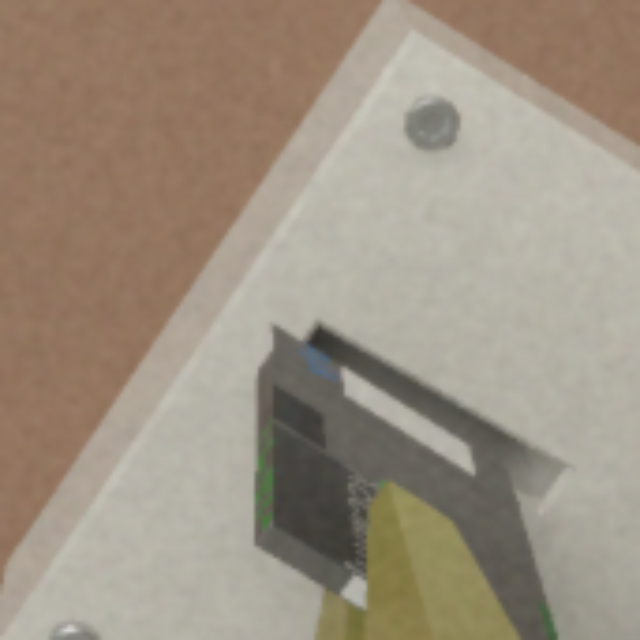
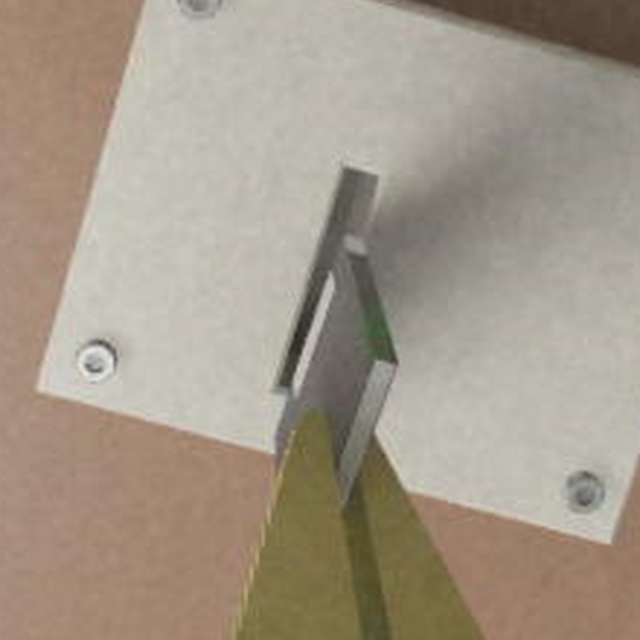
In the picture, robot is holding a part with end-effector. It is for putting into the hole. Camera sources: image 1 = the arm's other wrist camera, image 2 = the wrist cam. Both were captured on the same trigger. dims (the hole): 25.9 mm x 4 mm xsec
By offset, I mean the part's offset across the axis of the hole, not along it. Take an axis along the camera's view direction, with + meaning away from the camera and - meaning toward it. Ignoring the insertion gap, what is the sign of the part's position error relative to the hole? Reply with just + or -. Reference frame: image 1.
-

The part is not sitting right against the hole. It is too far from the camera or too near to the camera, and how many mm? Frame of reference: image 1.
Too near to the camera, by 4 mm.

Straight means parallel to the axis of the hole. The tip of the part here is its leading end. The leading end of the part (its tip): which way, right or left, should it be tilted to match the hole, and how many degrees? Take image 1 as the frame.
Left, 2°

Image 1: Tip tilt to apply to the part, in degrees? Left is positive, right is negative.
+2°

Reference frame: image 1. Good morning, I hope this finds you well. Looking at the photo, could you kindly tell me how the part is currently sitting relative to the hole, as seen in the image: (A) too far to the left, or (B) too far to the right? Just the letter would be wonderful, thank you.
A
